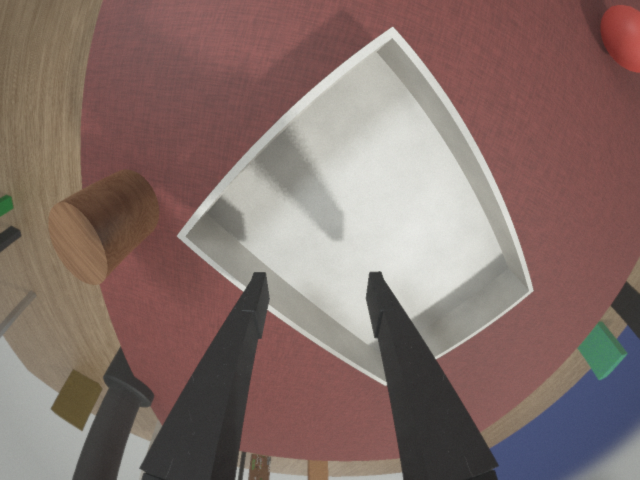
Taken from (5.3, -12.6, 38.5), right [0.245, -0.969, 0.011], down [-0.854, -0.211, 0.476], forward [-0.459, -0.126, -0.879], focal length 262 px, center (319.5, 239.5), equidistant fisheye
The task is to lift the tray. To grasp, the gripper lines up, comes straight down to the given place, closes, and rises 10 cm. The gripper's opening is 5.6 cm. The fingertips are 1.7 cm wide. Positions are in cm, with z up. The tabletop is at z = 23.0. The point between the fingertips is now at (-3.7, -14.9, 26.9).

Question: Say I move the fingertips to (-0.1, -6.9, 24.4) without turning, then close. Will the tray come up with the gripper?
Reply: No.

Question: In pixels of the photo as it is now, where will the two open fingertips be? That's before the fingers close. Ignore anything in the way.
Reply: (162, 186) and (244, 180)

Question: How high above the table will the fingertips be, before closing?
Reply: 1.4 cm

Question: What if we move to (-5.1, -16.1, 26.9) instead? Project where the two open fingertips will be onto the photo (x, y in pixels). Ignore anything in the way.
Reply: (284, 308) and (376, 307)

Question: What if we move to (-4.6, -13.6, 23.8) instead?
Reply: (254, 264) and (336, 264)

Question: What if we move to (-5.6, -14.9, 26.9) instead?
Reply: (264, 309) and (356, 309)

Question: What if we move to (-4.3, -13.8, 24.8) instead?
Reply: (255, 270) and (342, 270)

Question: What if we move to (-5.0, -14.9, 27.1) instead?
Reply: (265, 303) and (359, 303)

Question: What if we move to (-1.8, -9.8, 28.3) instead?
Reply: (172, 250) and (280, 251)
